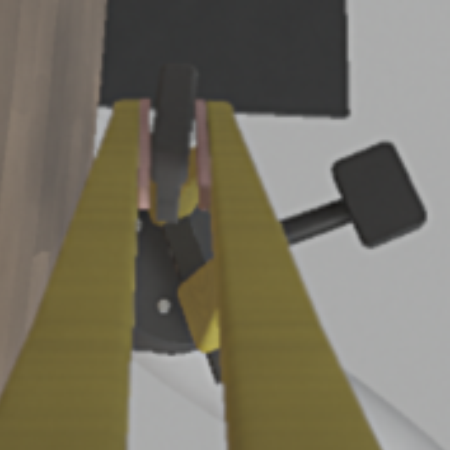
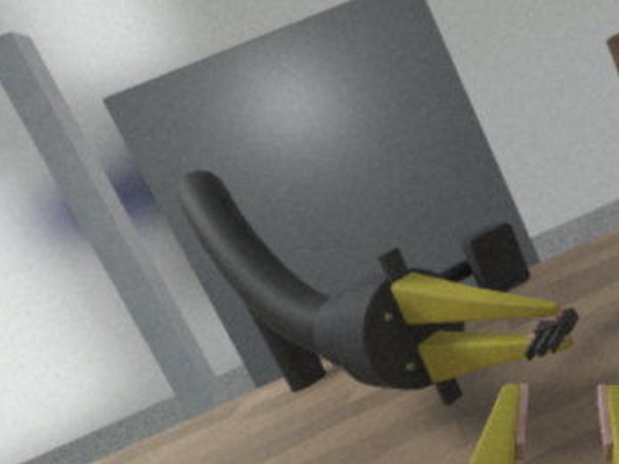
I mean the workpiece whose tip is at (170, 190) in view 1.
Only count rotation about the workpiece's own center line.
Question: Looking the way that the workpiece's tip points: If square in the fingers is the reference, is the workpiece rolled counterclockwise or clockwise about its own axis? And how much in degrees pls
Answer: 7 degrees clockwise
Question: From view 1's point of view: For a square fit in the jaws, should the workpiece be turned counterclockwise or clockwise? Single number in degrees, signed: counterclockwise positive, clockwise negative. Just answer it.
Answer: 7
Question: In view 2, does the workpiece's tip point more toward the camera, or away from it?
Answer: Toward
